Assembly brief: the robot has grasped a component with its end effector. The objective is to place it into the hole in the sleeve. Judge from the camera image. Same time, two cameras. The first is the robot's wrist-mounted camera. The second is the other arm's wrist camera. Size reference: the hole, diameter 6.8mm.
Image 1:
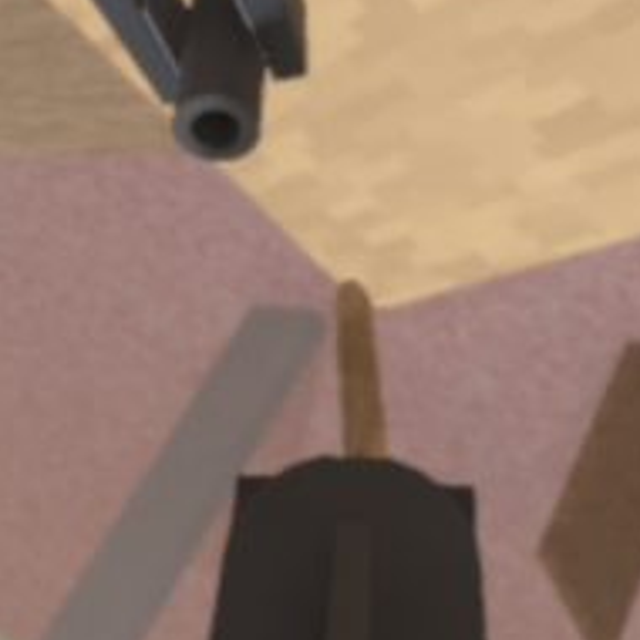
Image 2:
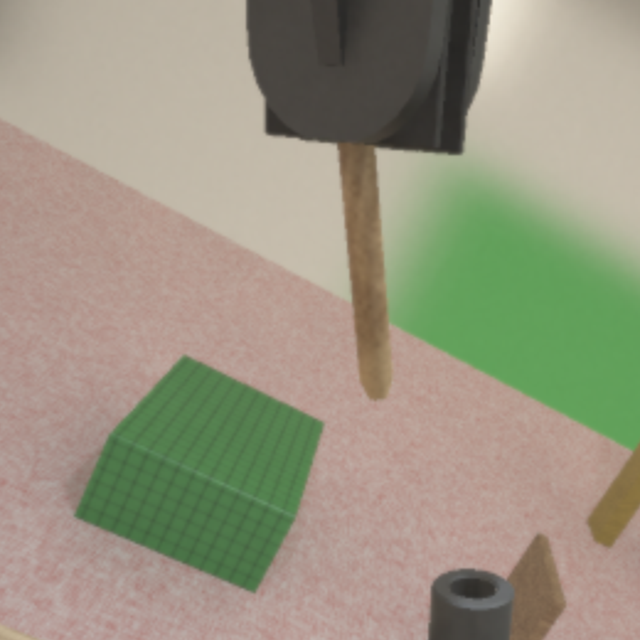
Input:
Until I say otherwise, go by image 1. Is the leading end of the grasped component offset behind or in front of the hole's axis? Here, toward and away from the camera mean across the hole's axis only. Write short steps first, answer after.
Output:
Image 1: tip at (350, 287), hole at (216, 131)
Image 2: tip at (377, 397), hole at (473, 586)
Let g be the gap along the axis, d the offset away from image 1's camera, and s the offset to the right in image 1
s ≈ 18.5 mm
In image 1 it looks 16.7 mm out along the axis: 0.67 g + 0.74 d - 0.06 s = 16.7
In image 2 it looks 25.8 mm out along the axis: 0.89 g + 0.42 d + 0.18 s = 25.8
Solving: g = 24.3 mm, d = 2.1 mm
=> Behind
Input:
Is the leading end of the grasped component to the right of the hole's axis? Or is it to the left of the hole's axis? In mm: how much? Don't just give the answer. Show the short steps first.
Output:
Tip at (350, 287), hole at (216, 131)
Gap along the axis ≈ 24.2 mm
Pushed straight in, it lands at (352, 153)
Its miss has a component of 138.0 px to the right
Scale that way ≈ 7.46 px/mm
Offset = 138.0 / 7.46 = 18.5 mm
=> Right, 18.5 mm
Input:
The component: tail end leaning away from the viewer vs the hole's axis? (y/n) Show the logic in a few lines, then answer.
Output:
If it were straight, the component would be seen about 49° from end-on
It's seen about 42° from end-on
Its tail end leans 49 - 42 = 7° toward the viewer, so its tip points away from the viewer
=> No
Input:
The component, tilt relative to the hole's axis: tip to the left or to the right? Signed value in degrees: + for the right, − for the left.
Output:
-4
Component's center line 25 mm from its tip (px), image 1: (364, 439)
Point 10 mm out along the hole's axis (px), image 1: (209, 183)
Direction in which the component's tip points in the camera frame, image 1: [-0.05, -0.69, 0.72]
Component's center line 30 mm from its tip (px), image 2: (359, 181)
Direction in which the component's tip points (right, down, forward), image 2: [0.04, 0.93, 0.38]
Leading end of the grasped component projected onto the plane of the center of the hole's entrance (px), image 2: (371, 549)
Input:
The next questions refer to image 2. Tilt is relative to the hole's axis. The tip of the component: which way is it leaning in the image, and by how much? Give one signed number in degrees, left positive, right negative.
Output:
-7°
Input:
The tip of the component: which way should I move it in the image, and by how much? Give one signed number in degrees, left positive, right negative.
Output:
7°
